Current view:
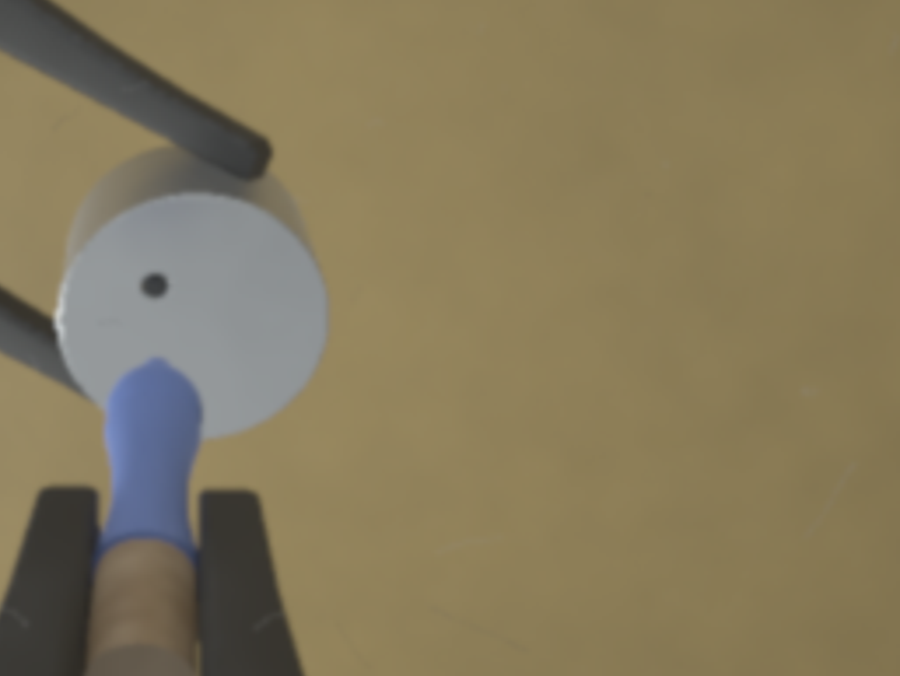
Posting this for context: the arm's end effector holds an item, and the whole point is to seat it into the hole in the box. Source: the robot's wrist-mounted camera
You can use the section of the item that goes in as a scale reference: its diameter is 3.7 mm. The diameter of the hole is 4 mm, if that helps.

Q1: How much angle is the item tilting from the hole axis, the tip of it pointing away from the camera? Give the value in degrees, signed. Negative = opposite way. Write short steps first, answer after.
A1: Tip at [157, 370]
50 mm back along its center line: [144, 612]
If it were straight, that would be at [166, 633]
The difference has a component of 21.3 px toward the camera
At about 8.91 px/mm, that's 21.3 / 8.91 = 2.4 mm
Its rear end leans asin(2.4 / 50) = 3° that way, so its tip points away from the camera
Answer: +3

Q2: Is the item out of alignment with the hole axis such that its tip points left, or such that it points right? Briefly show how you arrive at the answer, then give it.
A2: Tip at [157, 370]
50 mm back along its center line: [144, 612]
If it were straight, that would be at [166, 633]
The difference has a component of 21.2 px left
At about 11.71 px/mm, that's 21.2 / 11.71 = 1.8 mm
Its rear end leans asin(1.8 / 50) = 2° that way, so its tip points right
Answer: right

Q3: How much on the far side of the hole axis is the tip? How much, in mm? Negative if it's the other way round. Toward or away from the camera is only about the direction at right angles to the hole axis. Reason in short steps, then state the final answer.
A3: Tip at [157, 370], hole at [155, 286]
Gap along the axis ≈ 29.8 mm
Pushed straight in, it lands at [154, 274]
Its miss has a component of 12.0 px toward the camera
Scale that way ≈ 6.42 px/mm
Offset = 12.0 / 6.42 = 1.9 mm
Answer: -1.9

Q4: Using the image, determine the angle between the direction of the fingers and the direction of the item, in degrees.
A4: 0

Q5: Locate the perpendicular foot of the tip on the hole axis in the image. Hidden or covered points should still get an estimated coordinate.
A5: [158, 384]
